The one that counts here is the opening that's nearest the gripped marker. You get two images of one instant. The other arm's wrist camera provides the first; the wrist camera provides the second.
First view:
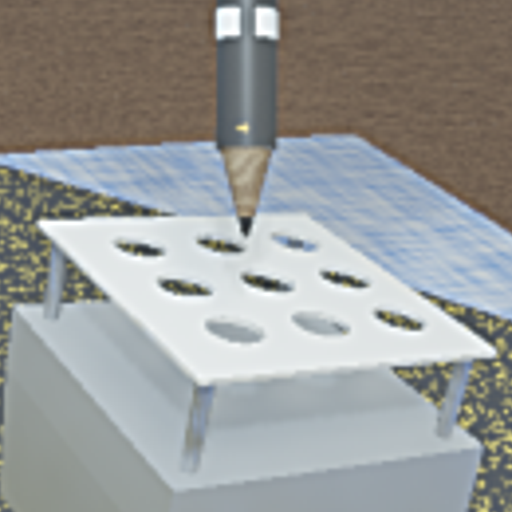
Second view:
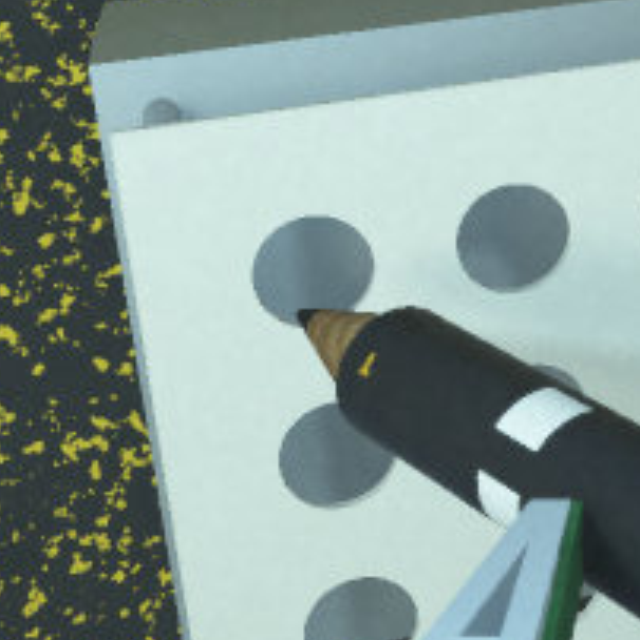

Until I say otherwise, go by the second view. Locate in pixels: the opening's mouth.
[314, 272]

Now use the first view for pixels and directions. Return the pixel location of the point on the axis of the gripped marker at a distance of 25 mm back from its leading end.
[246, 132]

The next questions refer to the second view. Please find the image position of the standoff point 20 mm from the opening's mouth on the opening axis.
[327, 326]

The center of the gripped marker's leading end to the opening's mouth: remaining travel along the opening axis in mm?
25.8 mm

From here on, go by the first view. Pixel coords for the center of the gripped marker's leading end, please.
[245, 238]

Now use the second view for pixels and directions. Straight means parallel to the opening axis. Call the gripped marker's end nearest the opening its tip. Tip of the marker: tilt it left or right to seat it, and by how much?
Right by 23°

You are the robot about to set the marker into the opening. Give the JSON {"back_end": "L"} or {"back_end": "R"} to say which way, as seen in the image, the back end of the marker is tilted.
{"back_end": "R"}

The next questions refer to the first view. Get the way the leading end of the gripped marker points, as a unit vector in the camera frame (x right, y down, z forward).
[-0.01, 1.00, 0.06]

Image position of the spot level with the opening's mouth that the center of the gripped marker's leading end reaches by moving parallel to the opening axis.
[225, 336]

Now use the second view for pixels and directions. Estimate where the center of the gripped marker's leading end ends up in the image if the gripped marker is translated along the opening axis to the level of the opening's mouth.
[286, 244]

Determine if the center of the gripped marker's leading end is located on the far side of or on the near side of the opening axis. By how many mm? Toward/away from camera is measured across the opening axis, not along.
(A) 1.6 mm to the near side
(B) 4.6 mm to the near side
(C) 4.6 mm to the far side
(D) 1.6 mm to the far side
B

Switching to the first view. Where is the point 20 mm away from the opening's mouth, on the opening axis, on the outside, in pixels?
[250, 255]

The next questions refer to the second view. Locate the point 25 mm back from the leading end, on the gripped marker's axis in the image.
[418, 384]

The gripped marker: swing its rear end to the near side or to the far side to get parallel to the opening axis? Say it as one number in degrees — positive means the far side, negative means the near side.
-5

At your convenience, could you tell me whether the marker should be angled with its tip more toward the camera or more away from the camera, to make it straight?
Away

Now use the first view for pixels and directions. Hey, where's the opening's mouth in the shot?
[234, 329]

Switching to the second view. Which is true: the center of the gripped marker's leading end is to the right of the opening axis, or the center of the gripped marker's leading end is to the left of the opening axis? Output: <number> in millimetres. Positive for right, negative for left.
-2.5

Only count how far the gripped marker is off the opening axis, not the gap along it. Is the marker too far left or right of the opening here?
left

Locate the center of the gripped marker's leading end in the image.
[302, 314]
